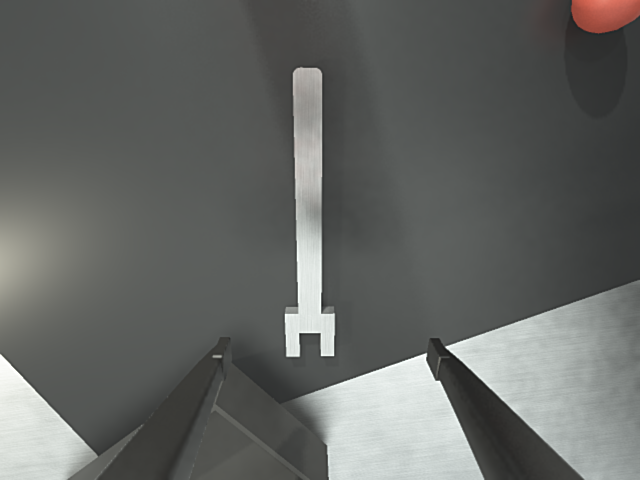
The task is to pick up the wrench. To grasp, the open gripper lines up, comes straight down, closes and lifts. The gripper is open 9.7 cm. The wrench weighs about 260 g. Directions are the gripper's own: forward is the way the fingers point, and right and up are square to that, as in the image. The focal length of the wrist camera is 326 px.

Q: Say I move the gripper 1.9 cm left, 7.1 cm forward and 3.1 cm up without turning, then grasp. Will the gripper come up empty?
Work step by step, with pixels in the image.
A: Open fingertips: (223, 238) and (370, 240)
Their height above the table: 0.4 cm
Way in: clear.
The fingers overlap it by 0.5 cm from their tips.
Width at the pads: 1.5 cm
Once gripped, the pads press on it head-on.
Weight: about 260 g
Center of mass: (309, 245), 0.4 cm horizontally from the middle of where it's gripped
The pads can hold that.
Answer: No.

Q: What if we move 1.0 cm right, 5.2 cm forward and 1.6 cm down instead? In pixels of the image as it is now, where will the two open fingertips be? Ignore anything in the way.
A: (266, 315) and (412, 316)

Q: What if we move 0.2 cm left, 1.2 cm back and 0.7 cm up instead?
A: (220, 353) and (433, 353)
